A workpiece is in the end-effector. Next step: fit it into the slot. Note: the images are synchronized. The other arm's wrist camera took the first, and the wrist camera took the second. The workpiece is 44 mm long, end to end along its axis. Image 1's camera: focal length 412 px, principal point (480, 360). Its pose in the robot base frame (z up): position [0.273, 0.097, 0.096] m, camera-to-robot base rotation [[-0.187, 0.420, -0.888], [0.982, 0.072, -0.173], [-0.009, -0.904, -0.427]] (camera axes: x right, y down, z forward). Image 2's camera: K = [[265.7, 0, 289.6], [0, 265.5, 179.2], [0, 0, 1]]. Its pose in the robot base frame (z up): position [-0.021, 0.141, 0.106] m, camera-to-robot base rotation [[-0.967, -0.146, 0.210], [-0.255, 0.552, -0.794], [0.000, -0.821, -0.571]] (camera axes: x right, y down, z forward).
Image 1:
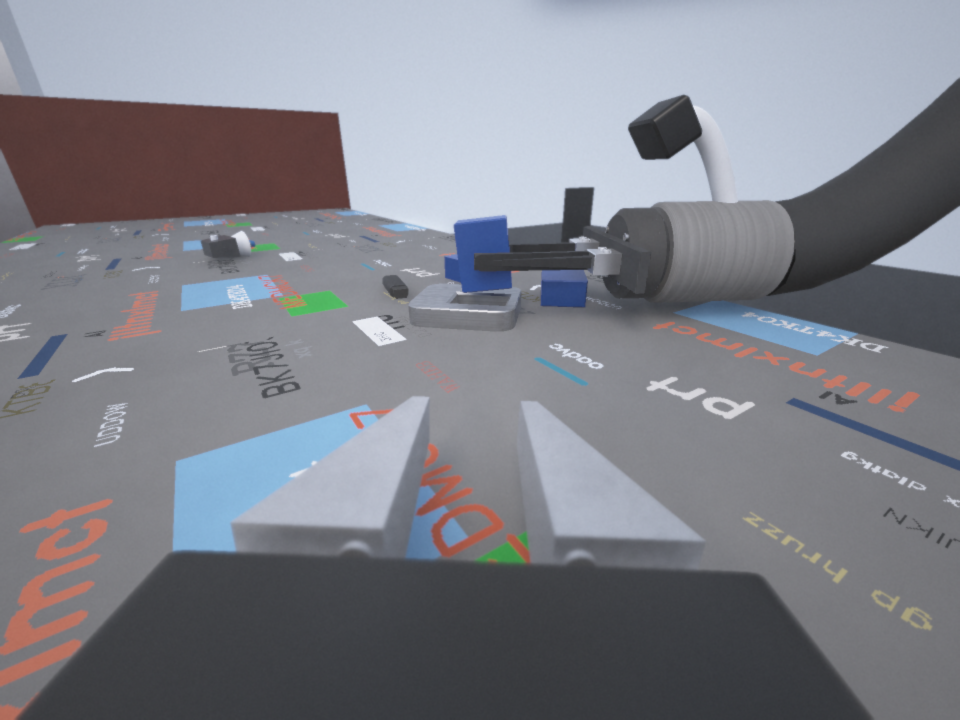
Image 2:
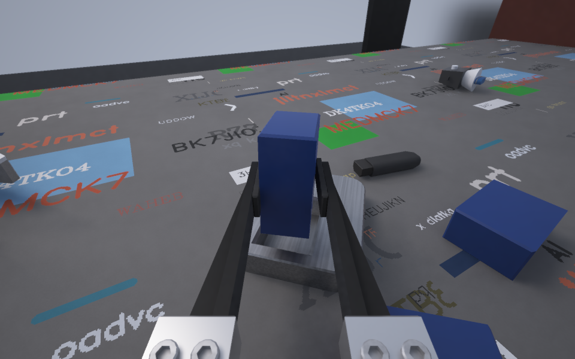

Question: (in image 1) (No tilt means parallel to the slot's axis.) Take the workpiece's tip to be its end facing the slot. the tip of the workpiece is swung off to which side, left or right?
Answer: right

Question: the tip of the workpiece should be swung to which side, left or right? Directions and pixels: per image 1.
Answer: left

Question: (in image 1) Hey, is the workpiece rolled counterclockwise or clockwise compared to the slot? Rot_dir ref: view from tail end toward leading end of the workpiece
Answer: Counterclockwise

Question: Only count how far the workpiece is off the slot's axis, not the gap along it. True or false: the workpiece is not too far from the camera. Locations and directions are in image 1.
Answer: True

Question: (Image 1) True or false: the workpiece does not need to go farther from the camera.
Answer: False

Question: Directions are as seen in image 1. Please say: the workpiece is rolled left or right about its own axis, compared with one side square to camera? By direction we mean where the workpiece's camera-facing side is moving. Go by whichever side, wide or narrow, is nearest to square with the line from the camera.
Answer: Left

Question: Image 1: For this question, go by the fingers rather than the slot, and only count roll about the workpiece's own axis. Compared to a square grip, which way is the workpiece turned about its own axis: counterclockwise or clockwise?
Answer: Clockwise

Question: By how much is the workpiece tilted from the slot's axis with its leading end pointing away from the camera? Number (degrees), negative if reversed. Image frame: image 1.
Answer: -1

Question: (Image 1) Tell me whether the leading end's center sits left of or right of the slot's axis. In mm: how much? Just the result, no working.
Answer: Right, 5.6 mm

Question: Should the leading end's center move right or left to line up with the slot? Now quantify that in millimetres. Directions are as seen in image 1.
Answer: Left, 5.6 mm
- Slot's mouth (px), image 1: (479, 298)
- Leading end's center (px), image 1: (487, 287)
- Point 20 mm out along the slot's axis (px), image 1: (479, 269)
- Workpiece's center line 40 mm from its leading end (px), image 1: (481, 226)
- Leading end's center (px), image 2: (289, 214)
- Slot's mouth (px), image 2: (292, 218)
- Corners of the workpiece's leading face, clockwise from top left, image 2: (276, 195), (311, 198), (306, 238), (263, 233)
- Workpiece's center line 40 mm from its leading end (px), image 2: (292, 132)
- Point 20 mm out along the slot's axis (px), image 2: (292, 186)
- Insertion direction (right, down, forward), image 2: [0.00, 0.82, 0.57]
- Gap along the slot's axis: 8.0 mm
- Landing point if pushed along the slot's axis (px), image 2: (289, 226)
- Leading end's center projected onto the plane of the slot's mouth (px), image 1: (487, 298)
